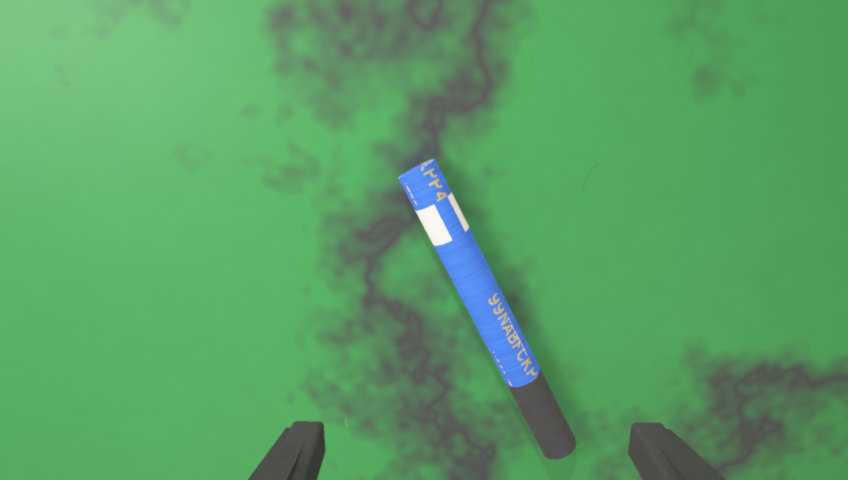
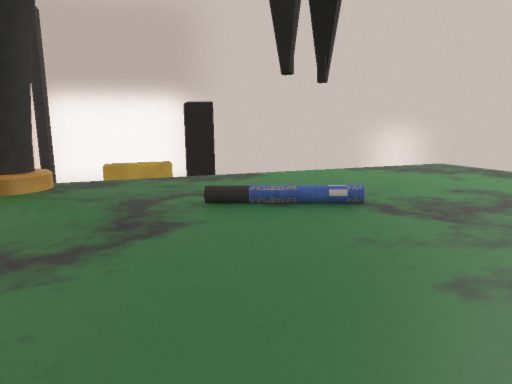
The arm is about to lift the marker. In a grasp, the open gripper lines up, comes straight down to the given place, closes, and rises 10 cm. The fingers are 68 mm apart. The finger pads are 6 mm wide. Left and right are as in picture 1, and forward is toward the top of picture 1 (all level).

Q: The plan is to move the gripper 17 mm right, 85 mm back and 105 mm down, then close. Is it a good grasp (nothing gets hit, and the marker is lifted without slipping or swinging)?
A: No.

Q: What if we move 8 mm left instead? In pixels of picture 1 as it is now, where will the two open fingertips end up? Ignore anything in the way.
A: (287, 436) and (590, 438)

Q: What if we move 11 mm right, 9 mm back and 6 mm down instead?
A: (375, 454) and (659, 455)

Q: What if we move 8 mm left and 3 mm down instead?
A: (294, 428) and (589, 429)

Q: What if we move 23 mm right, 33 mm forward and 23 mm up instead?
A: (424, 354) and (842, 355)

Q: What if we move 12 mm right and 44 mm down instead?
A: (394, 346) and (616, 346)
